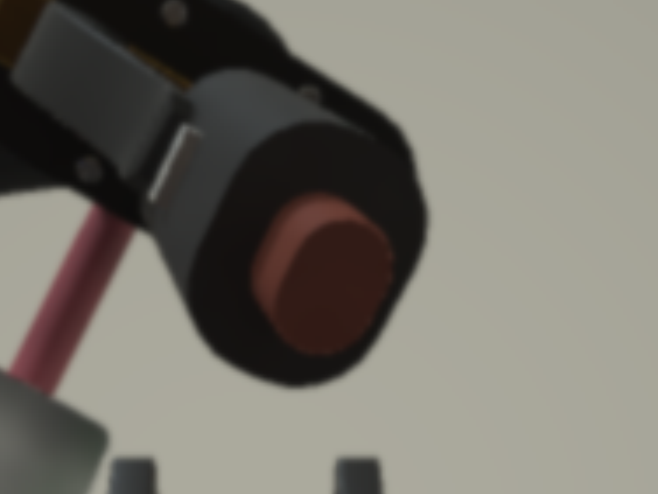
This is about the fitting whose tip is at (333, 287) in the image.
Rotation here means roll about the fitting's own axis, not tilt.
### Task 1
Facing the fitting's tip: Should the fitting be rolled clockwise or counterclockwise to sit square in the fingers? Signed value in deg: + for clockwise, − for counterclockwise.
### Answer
4

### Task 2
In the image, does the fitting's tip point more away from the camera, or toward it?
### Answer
toward
